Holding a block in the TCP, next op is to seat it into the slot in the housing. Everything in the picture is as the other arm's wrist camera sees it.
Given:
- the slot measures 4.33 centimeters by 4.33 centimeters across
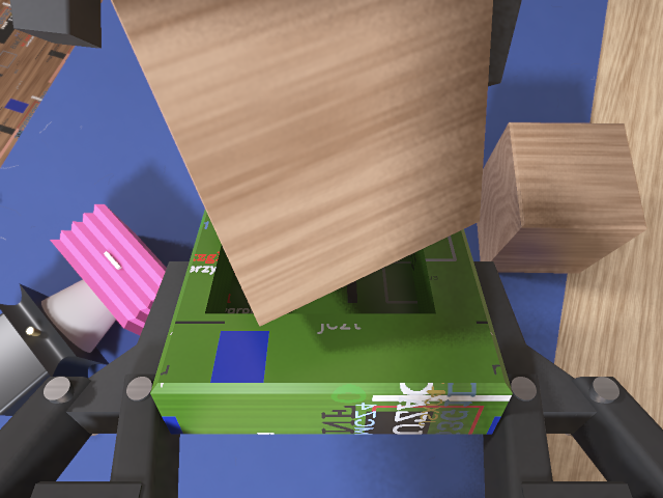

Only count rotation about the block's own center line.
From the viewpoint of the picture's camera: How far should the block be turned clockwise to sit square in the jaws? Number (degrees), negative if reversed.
25
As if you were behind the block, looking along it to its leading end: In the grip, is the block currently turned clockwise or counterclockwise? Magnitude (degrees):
counterclockwise, 25 degrees
